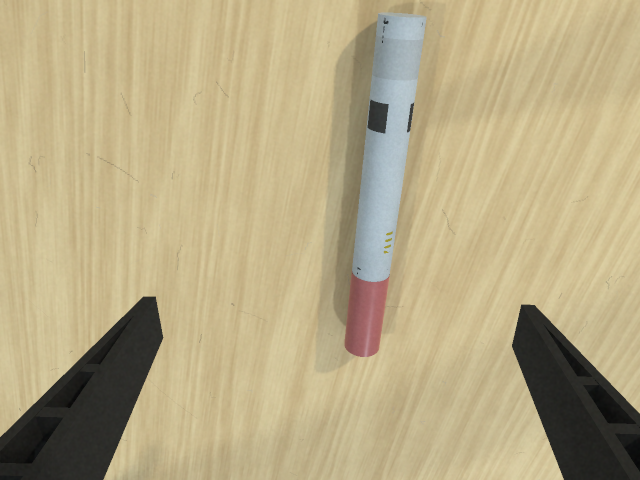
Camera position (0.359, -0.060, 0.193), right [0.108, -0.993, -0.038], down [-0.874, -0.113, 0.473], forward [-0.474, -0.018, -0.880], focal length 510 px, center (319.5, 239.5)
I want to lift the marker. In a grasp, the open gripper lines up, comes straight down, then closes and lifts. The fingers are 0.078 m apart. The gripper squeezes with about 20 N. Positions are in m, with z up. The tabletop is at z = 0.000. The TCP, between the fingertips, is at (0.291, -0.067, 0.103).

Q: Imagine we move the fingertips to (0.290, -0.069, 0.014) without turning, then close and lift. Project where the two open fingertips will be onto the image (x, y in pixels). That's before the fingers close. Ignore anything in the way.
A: (239, 178) and (448, 180)

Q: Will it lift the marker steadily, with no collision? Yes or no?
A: No
